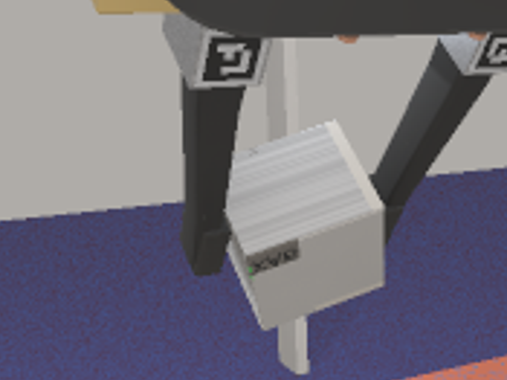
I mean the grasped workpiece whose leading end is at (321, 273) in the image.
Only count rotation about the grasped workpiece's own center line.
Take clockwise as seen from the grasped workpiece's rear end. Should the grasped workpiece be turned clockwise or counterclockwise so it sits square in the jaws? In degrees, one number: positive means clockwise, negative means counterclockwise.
-19
